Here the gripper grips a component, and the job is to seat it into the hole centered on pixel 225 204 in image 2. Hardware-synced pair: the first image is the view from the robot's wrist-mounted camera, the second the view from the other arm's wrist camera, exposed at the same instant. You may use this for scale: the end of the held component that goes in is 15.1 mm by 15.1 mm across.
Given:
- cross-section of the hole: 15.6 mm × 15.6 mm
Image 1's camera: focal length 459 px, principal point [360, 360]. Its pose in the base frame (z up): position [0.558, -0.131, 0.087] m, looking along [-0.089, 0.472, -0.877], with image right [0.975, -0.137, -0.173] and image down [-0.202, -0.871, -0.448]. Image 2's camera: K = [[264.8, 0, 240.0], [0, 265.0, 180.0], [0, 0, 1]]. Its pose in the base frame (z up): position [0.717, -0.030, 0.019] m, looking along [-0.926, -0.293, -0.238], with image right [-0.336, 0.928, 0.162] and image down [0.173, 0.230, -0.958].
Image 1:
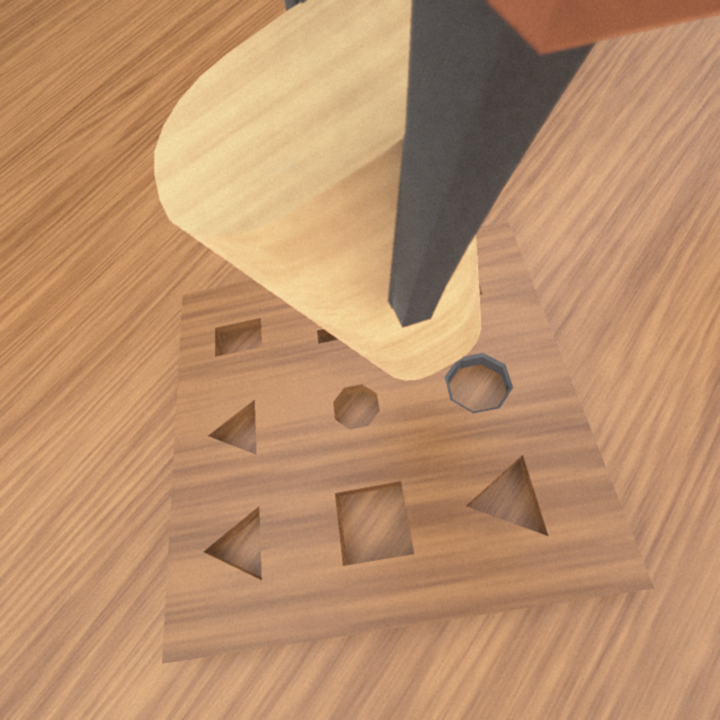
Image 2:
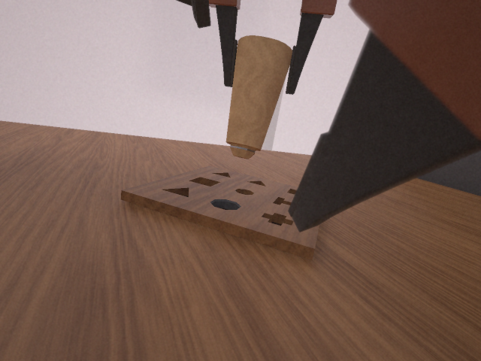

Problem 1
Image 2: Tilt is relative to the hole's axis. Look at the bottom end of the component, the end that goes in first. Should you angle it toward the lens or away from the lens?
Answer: away
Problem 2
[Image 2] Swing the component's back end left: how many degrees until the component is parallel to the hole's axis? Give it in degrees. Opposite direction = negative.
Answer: 4
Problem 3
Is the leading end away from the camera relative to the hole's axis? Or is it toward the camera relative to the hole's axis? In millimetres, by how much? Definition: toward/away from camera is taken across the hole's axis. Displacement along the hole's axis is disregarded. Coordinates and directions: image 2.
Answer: away, 11.4 mm
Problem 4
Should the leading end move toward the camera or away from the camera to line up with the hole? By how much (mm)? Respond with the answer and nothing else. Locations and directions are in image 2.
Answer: toward, 11.4 mm
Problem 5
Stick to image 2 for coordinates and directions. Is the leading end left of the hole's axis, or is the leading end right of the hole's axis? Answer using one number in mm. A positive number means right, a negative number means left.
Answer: 4.6
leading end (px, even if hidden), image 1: [430, 341]
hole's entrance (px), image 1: [478, 382]
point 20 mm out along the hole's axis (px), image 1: [482, 348]
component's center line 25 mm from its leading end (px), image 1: [397, 283]
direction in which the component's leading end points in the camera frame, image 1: [0.37, 0.39, 0.84]
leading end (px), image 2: [241, 157]
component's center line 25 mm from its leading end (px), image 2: [250, 117]
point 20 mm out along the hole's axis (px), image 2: [230, 171]
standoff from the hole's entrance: 27.4 mm
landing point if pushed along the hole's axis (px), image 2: [234, 199]
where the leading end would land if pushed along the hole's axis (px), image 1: [434, 388]
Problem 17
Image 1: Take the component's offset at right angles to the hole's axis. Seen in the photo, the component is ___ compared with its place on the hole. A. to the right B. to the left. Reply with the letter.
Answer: B
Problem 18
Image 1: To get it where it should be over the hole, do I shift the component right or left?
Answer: right
